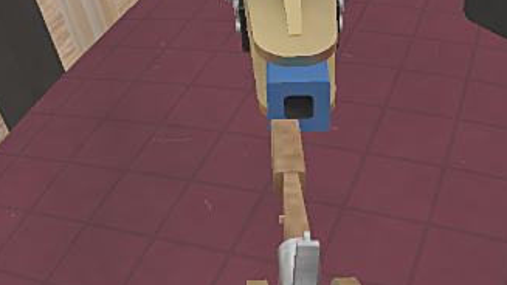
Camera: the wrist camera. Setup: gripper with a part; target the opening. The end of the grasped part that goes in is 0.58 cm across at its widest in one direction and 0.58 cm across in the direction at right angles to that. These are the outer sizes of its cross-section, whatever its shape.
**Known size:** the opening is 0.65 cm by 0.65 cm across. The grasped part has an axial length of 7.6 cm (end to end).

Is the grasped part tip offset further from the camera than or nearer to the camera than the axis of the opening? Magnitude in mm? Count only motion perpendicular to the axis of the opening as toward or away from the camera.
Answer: 2.7 mm nearer

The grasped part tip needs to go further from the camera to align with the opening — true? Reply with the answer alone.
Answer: Yes

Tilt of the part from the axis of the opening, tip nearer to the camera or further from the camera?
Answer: Further

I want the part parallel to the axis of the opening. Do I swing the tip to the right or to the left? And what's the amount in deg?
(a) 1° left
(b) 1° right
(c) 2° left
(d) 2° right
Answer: d

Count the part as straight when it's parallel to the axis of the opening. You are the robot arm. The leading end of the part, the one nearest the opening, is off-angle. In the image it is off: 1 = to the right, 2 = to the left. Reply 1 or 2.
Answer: 2

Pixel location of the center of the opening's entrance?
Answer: (298, 107)

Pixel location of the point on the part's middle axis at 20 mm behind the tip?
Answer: (290, 187)

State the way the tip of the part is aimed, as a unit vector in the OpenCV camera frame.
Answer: [0.03, -0.73, 0.68]

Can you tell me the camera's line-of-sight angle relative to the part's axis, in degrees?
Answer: 32

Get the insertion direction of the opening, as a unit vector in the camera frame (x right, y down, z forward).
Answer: [0.05, -0.81, 0.58]

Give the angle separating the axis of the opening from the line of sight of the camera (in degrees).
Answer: 37

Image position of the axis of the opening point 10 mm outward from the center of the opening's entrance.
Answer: (301, 135)

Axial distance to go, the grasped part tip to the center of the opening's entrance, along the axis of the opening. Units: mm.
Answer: 11.3 mm

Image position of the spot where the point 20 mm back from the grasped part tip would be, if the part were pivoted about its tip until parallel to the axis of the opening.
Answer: (287, 198)

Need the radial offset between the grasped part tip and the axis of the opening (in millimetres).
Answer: 4.4
